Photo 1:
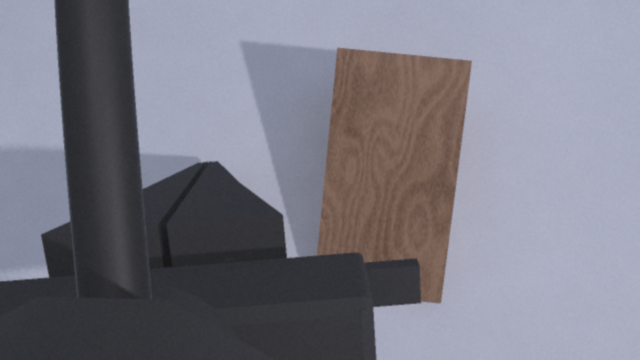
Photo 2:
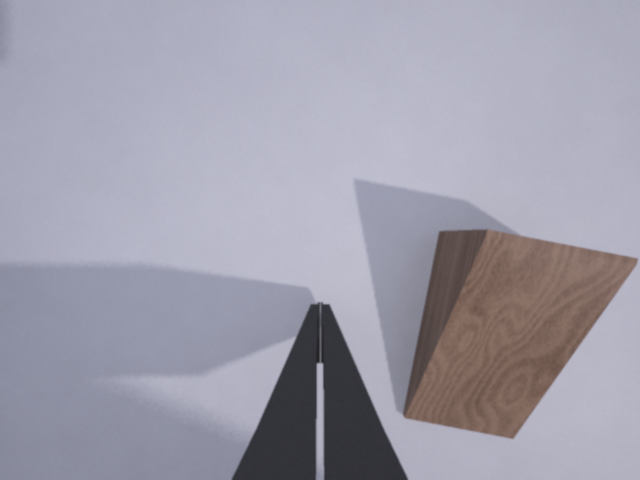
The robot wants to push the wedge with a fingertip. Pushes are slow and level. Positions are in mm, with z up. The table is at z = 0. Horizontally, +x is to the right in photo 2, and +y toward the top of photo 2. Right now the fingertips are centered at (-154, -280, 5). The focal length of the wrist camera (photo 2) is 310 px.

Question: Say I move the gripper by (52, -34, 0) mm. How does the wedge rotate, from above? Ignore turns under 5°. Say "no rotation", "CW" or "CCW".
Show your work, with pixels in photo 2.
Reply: The push goes from (320, 314) to (440, 393).
In photo 2, it goes mostly right.
The center of mass is at (497, 314). Projected to the push's height, it's at (485, 309).
The push's line passes below the center of mass.
Pushing right, below the center of mass, turns it counterclockwise.
Answer: CCW
